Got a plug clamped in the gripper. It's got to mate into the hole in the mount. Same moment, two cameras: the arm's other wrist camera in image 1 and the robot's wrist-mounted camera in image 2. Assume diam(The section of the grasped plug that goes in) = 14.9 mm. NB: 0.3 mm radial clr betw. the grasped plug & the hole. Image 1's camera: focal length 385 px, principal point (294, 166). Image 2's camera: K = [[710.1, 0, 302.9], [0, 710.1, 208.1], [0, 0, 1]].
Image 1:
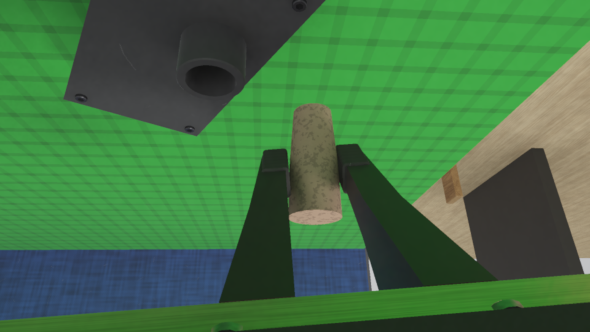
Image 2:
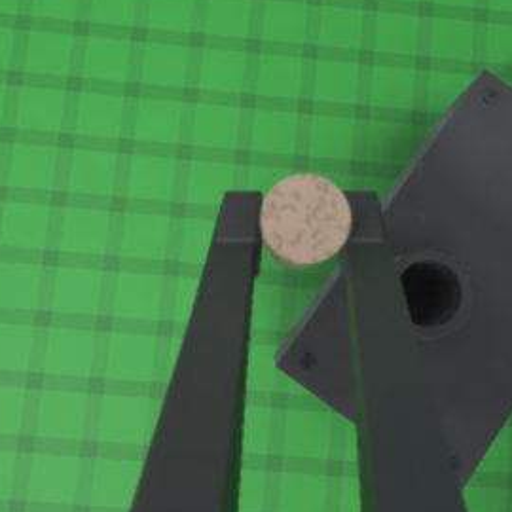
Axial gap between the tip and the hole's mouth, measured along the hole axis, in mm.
4.6 mm
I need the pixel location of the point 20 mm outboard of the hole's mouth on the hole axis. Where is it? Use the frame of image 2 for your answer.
(451, 292)
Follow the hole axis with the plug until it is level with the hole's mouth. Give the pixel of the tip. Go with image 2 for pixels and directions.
(293, 241)
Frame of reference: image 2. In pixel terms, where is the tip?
(294, 239)
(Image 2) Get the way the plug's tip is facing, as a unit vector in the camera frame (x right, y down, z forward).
[-0.07, 0.15, 0.99]
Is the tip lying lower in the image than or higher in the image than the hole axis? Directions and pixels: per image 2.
higher
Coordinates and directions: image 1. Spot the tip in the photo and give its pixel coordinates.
(312, 113)
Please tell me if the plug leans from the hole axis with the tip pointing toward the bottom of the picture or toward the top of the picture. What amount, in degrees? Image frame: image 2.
1 degree down
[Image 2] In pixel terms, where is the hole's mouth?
(429, 293)
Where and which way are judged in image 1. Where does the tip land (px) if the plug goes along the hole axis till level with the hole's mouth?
(311, 101)
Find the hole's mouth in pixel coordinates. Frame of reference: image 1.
(210, 81)
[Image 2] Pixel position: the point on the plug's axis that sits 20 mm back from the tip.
(300, 229)
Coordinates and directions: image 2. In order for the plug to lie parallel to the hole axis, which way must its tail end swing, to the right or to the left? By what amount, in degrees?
1 degree left
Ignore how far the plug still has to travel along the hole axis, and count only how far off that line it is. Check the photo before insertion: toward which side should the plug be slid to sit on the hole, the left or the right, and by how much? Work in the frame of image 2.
The right, 31.2 mm
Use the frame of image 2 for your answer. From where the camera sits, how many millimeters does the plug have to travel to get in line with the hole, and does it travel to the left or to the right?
31.2 mm, to the right
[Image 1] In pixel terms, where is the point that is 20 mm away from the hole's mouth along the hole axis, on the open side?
(205, 139)
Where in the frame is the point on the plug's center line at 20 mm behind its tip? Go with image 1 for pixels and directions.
(313, 169)
